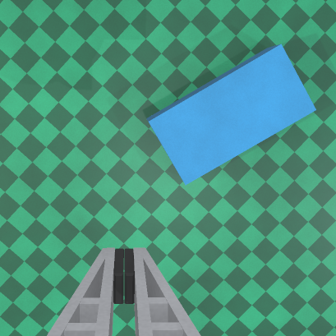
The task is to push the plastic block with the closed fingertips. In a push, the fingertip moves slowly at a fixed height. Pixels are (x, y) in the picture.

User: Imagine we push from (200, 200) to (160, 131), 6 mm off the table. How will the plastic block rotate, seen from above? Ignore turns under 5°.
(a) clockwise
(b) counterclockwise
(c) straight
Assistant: a
